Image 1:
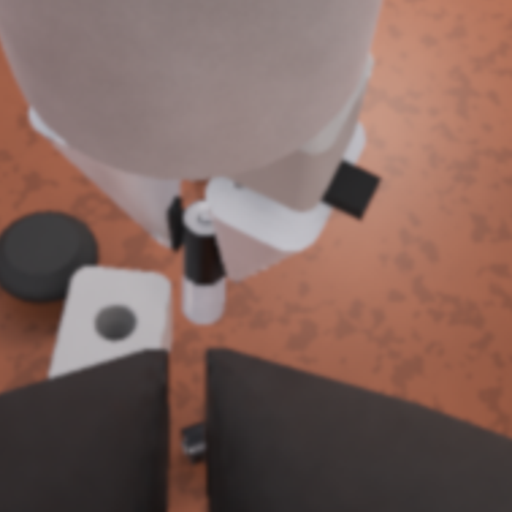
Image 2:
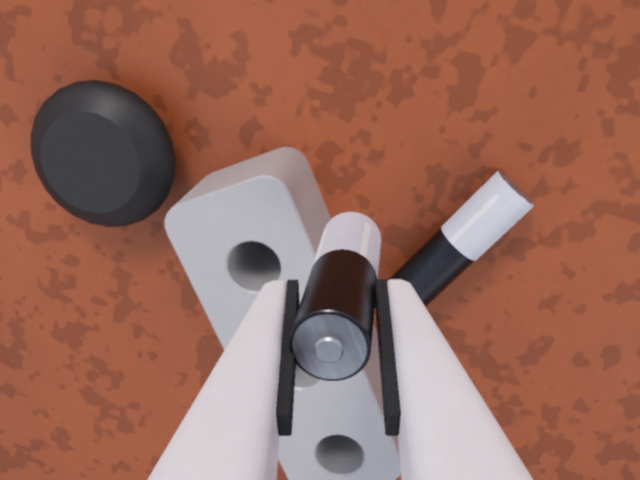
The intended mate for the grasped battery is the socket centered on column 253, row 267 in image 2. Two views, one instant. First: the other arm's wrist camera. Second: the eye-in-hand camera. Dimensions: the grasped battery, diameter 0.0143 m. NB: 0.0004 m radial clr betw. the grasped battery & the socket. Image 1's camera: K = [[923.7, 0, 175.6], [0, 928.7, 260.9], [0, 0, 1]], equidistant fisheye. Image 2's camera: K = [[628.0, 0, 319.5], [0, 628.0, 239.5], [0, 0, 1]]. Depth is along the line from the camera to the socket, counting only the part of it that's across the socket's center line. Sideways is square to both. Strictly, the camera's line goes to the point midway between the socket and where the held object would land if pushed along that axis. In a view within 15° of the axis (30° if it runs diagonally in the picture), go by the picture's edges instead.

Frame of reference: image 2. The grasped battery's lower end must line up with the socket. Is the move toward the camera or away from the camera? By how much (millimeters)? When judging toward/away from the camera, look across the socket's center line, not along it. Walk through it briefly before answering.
Image 2: tip at (351, 238), socket at (253, 267)
Image 1: tip at (203, 307), socket at (115, 322)
Let g be the gap along the axis, d the offset away from image 2's camera, and s the offset to the right in image 2
s ≈ 20.7 mm
In image 2 it looks -17.8 mm out along the axis: 0.47 g + 0.88 d - 0.11 s = -17.8
In image 1 it looks 1.1 mm out along the axis: 0.54 g - 0.43 d - 0.73 s = 1.1
Solving: g = 11.2 mm, d = -23.6 mm
=> away, 23.6 mm
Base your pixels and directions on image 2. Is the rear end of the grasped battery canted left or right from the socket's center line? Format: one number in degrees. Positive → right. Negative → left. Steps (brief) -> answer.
Tip at (351, 238)
50 mm back along its center line: (329, 347)
If it were straight, that would be at (326, 345)
The difference has a component of 3.6 px right
At about 5.8 px/mm, that's 3.6 / 5.8 = 0.6 mm
Its rear end leans asin(0.6 / 50) = 1° that way, so its tip points left
=> 1
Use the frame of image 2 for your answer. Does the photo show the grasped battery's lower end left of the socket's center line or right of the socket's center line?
right
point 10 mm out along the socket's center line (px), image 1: (113, 306)
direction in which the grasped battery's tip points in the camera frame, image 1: [0.01, 0.58, 0.81]
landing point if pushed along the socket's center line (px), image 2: (355, 223)
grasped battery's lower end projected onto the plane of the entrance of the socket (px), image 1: (203, 324)
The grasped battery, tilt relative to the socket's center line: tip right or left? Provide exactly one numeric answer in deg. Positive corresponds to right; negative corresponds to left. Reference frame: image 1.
0
